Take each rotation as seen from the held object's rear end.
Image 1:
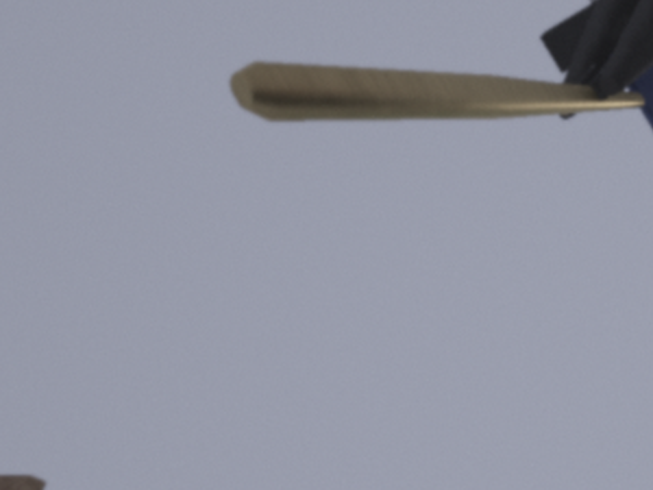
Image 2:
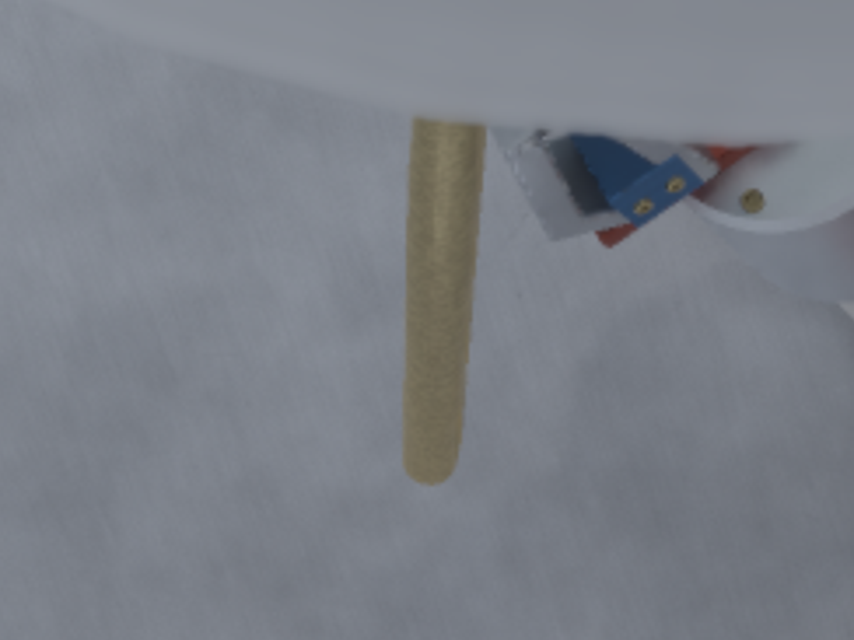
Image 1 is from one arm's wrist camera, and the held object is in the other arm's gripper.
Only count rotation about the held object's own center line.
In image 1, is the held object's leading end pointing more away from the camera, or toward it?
Toward
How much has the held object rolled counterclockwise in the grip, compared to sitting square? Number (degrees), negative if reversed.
-15
